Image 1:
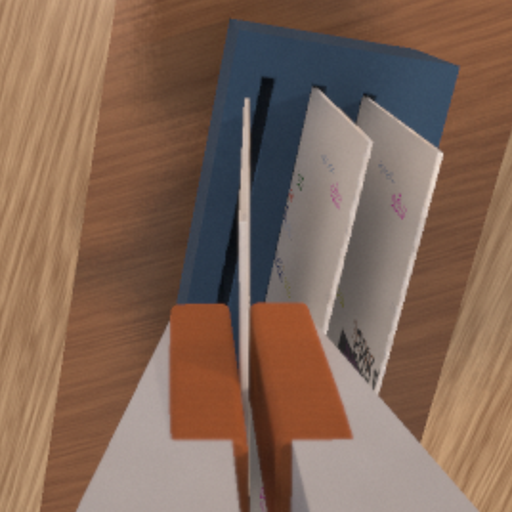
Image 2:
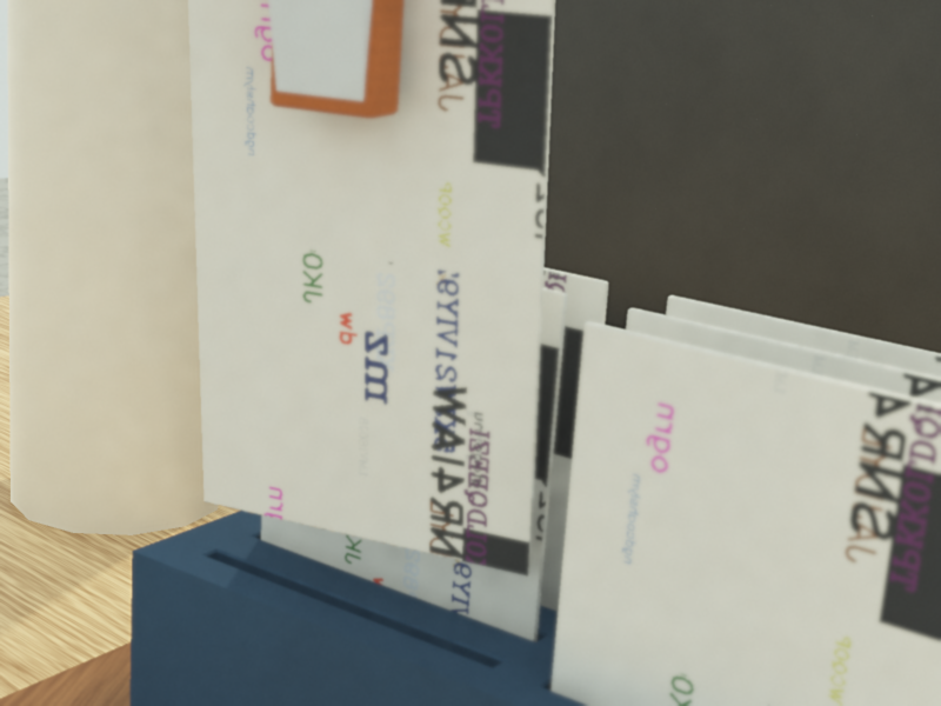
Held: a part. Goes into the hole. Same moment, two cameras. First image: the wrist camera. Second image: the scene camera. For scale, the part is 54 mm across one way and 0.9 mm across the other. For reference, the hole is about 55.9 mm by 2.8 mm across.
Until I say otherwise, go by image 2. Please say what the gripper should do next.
Tilt the part's tail end 3° to the right and 4° away from the viewer, pivoting on its leading end. Turn it 11° clockwise, as seen from its tail end. Shift the part 1.7 mm to the left and 1.0 mm away from the viewer. Then guide it straight in.
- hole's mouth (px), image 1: (243, 199)
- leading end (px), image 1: (247, 223)
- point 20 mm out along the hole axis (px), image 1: (250, 226)
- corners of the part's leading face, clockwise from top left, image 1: (244, 104), (248, 104), (249, 333), (245, 333)
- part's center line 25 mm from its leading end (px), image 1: (246, 263)
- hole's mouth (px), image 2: (345, 604)
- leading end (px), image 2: (360, 536)
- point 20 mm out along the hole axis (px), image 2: (351, 479)
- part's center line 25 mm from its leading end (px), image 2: (361, 378)
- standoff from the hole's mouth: 11.4 mm
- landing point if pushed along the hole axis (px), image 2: (356, 607)
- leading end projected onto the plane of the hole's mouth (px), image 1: (243, 207)

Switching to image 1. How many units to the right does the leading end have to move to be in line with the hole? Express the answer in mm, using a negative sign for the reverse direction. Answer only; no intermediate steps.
0.5

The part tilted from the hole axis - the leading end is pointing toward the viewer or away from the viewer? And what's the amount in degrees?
2° away

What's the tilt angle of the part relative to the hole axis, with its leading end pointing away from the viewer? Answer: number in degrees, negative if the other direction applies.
2
